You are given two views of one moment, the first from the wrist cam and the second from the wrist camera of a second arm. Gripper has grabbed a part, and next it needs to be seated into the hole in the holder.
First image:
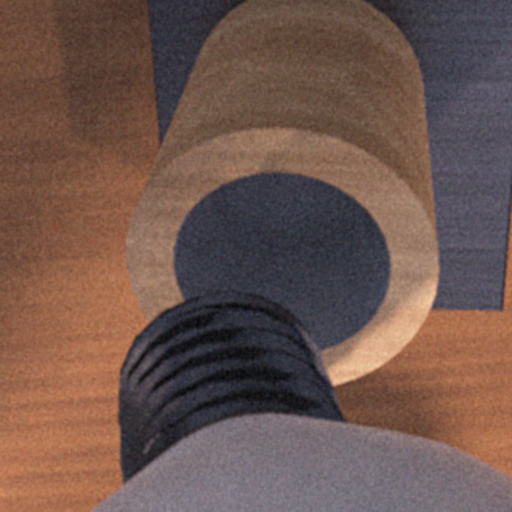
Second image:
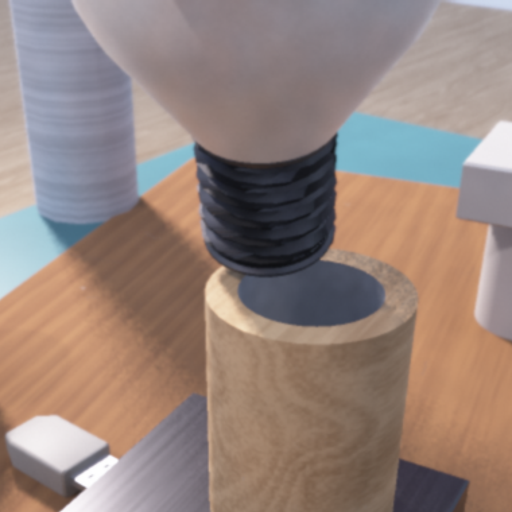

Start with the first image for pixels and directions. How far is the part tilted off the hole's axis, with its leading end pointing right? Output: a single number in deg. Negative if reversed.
-14
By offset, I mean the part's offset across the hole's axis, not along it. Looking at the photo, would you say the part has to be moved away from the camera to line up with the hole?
No
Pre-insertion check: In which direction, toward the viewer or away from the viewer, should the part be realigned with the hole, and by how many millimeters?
Toward the viewer, 14.3 mm
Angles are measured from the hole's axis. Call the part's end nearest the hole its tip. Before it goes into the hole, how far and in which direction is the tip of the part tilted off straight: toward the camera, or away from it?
8° away from the camera
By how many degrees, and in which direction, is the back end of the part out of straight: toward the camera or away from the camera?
8°, toward the camera
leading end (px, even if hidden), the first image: (219, 376)
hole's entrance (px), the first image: (281, 267)
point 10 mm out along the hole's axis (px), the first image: (274, 316)
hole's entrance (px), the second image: (311, 290)
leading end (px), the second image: (268, 236)
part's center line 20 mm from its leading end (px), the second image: (265, 147)
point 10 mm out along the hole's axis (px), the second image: (313, 240)
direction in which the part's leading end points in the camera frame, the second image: [0.04, 0.64, 0.77]
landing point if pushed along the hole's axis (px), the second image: (268, 260)
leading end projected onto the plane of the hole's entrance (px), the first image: (225, 350)
